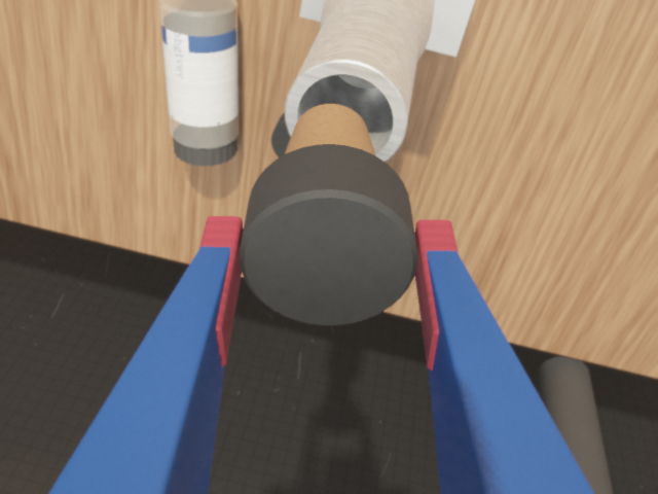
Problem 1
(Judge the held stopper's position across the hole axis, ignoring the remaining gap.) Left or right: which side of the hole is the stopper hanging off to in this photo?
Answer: left

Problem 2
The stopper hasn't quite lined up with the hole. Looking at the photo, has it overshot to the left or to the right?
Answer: It has overshot to the left.

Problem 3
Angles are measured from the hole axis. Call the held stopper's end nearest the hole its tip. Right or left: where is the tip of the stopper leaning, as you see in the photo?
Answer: left

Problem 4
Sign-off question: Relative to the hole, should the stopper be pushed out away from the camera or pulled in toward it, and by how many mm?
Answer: In toward the camera, 1.7 mm

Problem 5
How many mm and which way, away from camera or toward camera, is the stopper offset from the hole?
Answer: 1.7 mm away from the camera.
